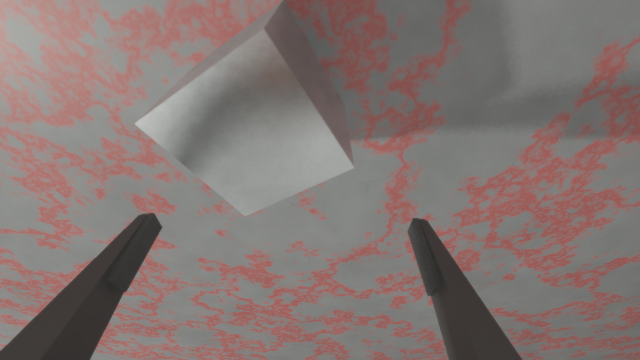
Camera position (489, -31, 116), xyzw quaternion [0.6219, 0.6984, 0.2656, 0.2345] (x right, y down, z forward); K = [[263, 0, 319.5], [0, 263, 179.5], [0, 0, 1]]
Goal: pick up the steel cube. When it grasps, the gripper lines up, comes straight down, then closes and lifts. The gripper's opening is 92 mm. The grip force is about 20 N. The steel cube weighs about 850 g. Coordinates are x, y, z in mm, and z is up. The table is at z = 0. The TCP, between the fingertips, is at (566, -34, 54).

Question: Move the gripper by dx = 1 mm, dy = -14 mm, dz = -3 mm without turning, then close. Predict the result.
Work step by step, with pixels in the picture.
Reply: Open fingertips: (126, 211) and (371, 216)
Their height above the table: 50 mm
Way in: clear.
Between the pads: nothing. They close 2 mm short of it.
Answer: The fingers miss it, and close on air.

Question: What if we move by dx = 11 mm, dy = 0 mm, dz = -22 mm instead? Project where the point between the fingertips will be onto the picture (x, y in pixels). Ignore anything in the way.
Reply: (289, 200)

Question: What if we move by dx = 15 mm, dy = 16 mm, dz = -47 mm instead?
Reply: (322, 174)

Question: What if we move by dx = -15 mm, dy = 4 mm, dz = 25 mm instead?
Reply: (295, 260)

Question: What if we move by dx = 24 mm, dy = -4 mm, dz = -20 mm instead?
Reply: (280, 220)

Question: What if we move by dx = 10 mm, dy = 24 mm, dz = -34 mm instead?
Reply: (339, 184)

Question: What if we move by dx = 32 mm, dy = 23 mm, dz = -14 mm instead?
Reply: (333, 244)

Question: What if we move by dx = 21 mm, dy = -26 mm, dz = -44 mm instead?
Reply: (244, 178)
